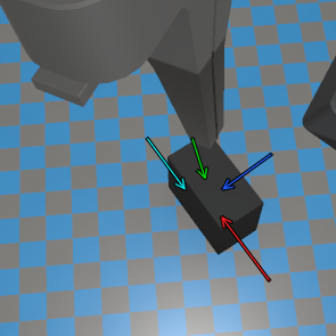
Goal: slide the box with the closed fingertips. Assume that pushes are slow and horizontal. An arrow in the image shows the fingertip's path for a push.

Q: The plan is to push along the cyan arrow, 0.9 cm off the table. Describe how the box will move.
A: It slides, and turns counterclockwise by about 10° (seen from above).
